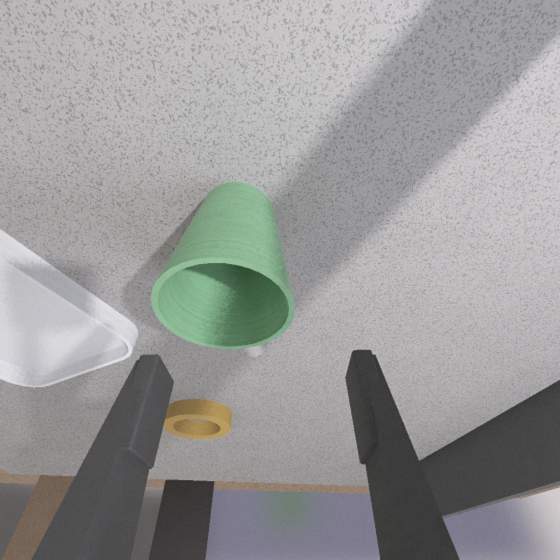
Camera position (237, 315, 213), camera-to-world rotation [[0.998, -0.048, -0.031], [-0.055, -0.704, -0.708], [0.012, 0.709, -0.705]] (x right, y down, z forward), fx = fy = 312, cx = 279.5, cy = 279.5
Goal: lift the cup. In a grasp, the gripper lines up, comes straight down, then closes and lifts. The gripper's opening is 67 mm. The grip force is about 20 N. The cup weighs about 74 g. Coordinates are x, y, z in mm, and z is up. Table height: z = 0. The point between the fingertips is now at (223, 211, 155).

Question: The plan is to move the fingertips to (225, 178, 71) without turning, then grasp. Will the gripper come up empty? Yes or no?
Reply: No

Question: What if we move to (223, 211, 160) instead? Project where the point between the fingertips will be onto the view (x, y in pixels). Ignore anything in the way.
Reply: (254, 380)

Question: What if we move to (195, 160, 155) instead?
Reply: (210, 421)

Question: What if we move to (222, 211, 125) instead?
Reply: (256, 306)
